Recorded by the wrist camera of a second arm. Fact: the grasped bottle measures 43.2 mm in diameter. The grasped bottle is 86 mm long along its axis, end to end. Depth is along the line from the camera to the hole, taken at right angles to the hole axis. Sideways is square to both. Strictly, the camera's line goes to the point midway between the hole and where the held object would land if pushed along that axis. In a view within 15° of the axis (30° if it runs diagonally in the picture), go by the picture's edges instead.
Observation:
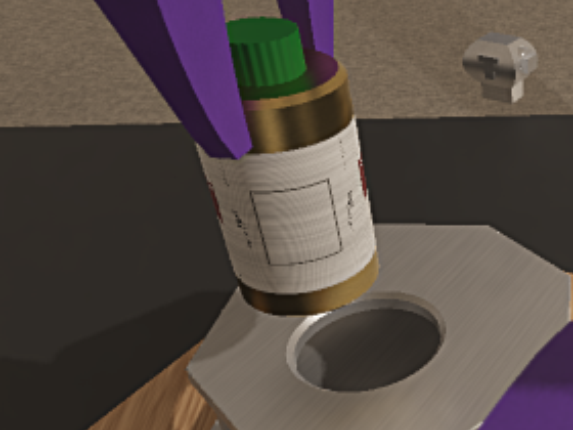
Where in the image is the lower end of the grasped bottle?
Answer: (312, 279)
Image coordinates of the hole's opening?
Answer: (368, 337)
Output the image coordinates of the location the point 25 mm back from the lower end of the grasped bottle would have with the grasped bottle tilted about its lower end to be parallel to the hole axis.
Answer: (297, 216)
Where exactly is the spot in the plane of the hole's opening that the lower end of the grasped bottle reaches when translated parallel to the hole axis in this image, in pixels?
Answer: (327, 339)
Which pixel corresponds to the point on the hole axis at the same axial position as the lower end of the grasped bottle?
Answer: (355, 277)
